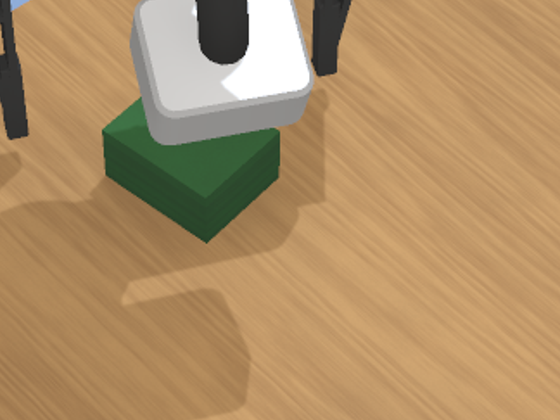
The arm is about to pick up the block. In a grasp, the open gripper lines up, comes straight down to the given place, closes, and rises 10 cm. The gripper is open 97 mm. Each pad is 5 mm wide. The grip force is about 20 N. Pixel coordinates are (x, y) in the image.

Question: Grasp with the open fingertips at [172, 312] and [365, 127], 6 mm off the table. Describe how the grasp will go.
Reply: The fingers miss it, and close on air.
